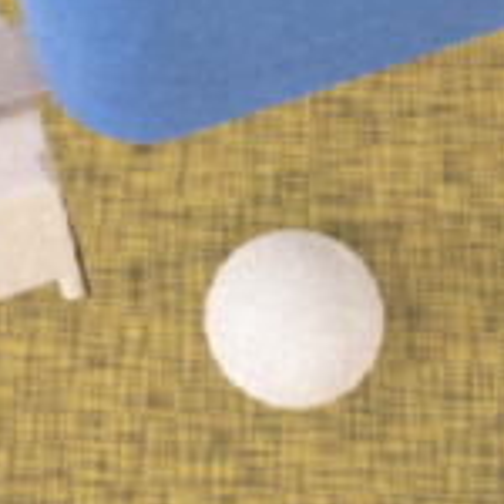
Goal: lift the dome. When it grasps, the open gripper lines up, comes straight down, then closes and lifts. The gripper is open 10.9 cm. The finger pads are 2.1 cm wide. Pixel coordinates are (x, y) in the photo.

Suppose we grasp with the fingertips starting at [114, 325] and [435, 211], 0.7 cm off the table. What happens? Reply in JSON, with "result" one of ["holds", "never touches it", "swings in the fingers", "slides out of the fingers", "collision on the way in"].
{"result": "holds"}
